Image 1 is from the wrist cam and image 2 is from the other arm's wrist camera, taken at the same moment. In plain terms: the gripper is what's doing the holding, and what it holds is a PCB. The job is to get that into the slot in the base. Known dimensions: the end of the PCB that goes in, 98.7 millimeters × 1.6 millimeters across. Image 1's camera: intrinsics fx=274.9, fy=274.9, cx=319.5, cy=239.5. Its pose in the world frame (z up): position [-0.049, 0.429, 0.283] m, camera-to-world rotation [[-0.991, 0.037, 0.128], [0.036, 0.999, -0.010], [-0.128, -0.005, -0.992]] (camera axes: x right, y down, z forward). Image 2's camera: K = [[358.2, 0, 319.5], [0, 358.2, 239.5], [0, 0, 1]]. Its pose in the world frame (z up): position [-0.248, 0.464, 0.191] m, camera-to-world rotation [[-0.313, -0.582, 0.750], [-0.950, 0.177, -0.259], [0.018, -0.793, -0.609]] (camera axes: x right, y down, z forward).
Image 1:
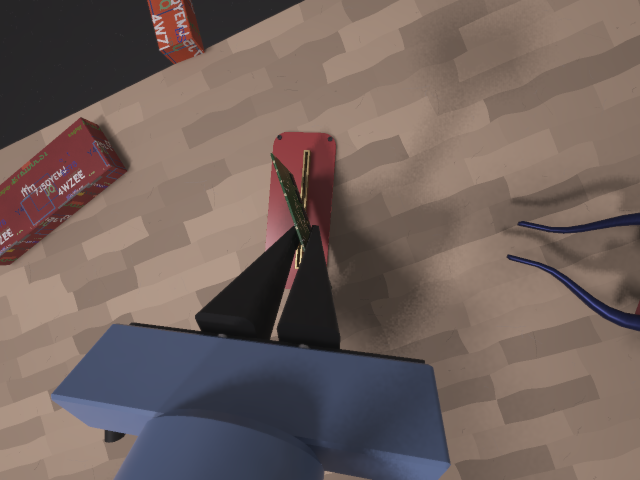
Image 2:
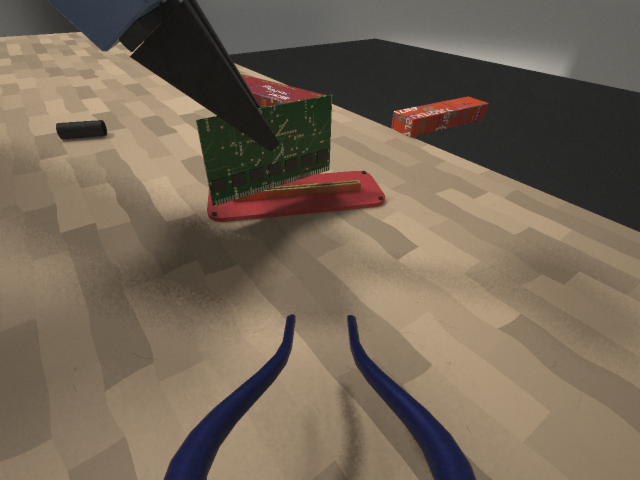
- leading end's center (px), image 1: (311, 231)
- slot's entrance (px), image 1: (302, 209)
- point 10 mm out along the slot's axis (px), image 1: (299, 208)
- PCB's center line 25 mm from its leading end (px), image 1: (306, 230)
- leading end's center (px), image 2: (275, 186)
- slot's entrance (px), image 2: (298, 186)
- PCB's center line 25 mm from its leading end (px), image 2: (273, 155)
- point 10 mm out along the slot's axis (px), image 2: (297, 175)
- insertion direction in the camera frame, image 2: [-0.02, 0.79, 0.61]
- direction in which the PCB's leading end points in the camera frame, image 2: [-0.02, 0.79, 0.61]
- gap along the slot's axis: 8 mm
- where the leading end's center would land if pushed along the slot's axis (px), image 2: (276, 195)
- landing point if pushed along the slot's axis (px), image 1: (313, 231)

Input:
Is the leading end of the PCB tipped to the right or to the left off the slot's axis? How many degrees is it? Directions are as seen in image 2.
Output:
0 deg

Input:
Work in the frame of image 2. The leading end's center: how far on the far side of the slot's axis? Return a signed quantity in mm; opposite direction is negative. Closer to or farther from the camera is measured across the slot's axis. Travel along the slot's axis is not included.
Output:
-13

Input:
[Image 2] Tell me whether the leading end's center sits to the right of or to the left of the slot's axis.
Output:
left

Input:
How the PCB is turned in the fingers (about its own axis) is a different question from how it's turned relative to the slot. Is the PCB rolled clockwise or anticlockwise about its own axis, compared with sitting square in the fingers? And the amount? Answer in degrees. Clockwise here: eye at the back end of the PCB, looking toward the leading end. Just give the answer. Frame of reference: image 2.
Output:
24 deg anticlockwise

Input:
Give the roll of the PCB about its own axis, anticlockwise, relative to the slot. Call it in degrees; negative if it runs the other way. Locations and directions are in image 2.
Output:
24

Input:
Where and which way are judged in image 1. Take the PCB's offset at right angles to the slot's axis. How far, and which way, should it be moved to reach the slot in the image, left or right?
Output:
10 mm left

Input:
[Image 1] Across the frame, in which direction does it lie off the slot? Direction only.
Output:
right
